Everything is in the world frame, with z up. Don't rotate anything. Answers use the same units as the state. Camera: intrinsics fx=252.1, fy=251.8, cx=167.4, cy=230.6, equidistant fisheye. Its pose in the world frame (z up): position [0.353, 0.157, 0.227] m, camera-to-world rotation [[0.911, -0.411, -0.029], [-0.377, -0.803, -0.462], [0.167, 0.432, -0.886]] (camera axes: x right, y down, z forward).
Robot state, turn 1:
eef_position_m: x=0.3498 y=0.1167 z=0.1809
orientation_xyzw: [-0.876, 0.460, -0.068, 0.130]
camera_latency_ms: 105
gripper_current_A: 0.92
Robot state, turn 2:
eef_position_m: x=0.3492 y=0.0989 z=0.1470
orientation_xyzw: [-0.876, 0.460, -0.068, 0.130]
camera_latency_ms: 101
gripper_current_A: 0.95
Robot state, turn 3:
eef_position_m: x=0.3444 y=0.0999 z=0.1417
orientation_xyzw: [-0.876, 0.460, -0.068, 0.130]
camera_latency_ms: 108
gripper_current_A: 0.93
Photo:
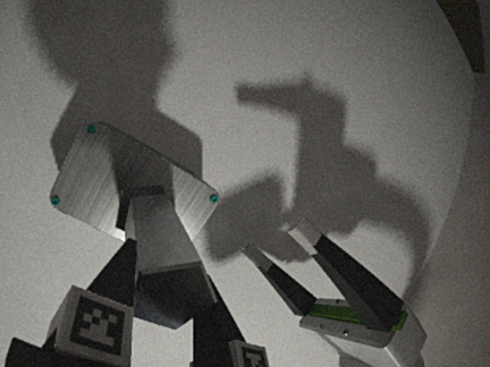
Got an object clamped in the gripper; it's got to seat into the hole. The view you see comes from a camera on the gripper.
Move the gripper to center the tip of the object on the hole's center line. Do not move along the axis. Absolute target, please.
x=0.3421 y=0.1015 z=0.1417
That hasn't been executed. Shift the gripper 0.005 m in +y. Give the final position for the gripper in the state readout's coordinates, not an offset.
x=0.3444 y=0.1049 z=0.1417
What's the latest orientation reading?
[-0.876, 0.460, -0.068, 0.130]
